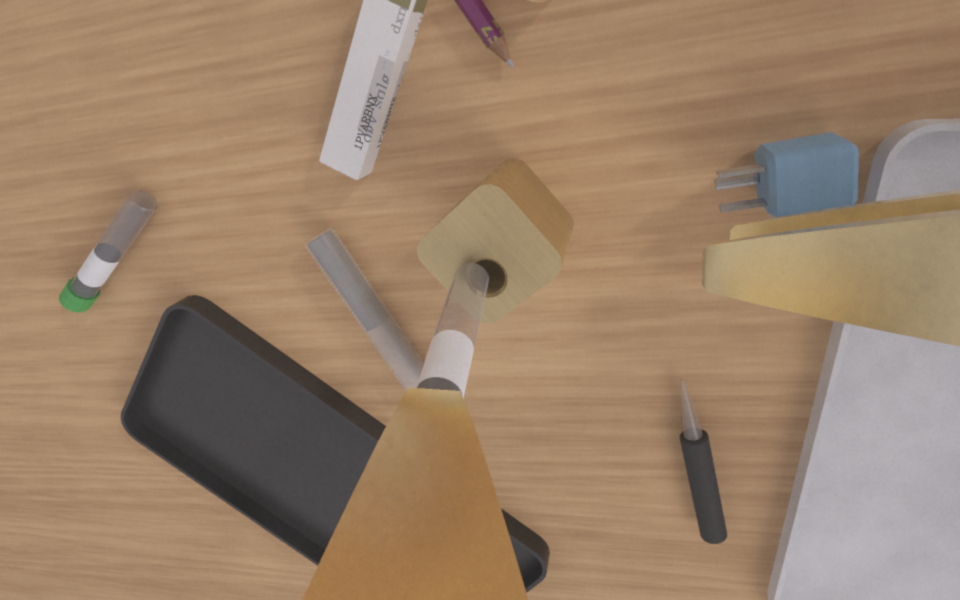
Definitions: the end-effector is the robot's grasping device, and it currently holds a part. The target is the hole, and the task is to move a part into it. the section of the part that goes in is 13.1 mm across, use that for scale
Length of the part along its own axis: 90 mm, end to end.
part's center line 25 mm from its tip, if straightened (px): (453, 305)
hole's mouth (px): (486, 277)
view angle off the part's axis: 30°
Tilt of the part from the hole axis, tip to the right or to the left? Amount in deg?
7° left
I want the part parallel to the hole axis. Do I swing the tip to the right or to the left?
right
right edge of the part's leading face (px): (487, 277)
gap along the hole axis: 2.6 mm
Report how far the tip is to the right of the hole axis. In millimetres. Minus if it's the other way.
-5.0
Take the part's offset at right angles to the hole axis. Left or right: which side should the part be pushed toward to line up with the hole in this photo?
right
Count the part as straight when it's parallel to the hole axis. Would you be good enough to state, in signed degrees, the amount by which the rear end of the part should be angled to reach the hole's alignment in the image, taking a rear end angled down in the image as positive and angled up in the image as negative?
-6°
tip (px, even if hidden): (471, 277)
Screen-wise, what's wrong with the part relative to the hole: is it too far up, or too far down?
It's too far up on the screen.
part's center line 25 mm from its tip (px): (461, 313)
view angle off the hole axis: 26°
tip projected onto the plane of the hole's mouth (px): (473, 274)
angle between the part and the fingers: 10°
